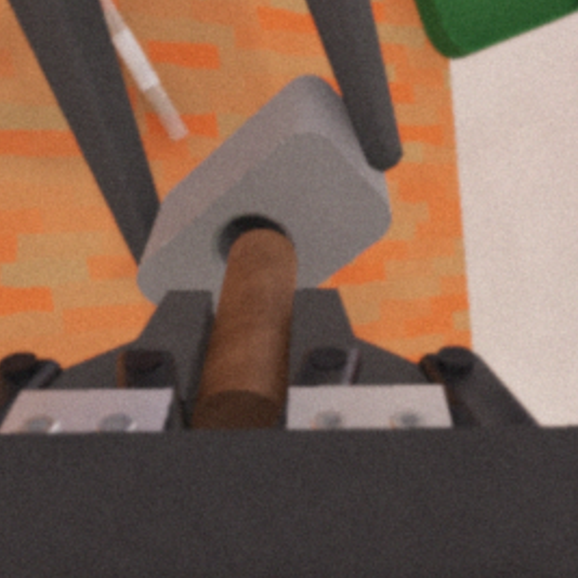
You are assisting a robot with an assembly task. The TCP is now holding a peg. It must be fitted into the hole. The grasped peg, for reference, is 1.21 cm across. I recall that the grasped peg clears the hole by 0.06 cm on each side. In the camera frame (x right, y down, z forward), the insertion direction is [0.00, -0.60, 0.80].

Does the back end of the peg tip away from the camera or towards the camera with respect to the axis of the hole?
towards
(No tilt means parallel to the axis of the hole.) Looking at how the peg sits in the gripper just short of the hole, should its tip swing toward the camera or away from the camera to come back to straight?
Its tip should swing 5.2° toward the camera.
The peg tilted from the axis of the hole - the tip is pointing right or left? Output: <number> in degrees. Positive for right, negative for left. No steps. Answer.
0.7
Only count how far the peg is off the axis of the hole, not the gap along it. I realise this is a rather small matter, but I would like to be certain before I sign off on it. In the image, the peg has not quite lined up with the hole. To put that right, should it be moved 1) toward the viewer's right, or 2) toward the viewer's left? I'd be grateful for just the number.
2
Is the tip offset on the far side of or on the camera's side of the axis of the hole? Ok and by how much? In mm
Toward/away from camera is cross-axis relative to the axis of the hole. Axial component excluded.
camera's side, 2 mm
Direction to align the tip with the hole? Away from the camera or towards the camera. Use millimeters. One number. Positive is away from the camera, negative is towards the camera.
2
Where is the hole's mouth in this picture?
(253, 250)
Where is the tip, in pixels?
(263, 261)
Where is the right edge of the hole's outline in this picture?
(289, 255)
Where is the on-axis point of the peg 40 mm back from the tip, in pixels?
(245, 390)
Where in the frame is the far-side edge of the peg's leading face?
(259, 291)
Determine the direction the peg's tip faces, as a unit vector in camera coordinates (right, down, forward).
[0.00, -0.52, 0.85]
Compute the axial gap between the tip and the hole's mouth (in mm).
7 mm
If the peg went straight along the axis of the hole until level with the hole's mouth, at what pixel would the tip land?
(265, 241)
